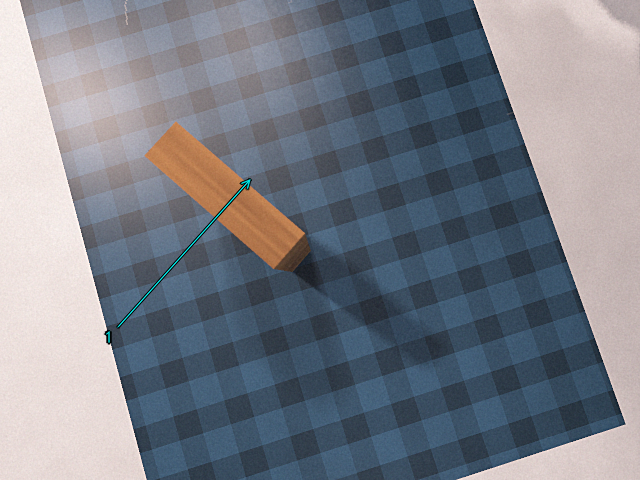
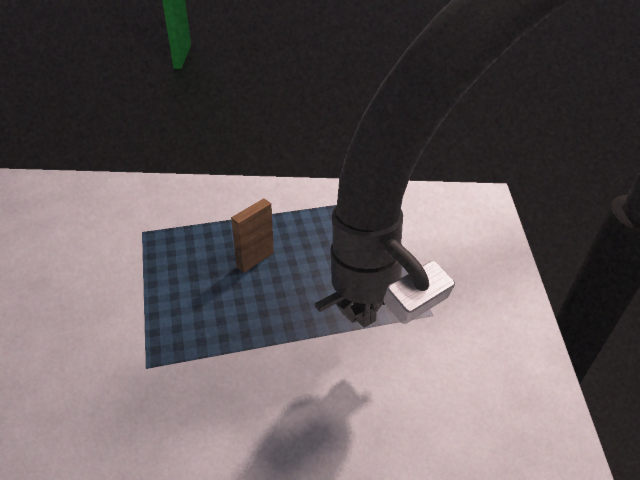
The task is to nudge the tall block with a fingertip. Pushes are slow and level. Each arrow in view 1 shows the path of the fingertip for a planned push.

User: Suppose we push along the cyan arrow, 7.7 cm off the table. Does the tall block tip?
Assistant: Yes
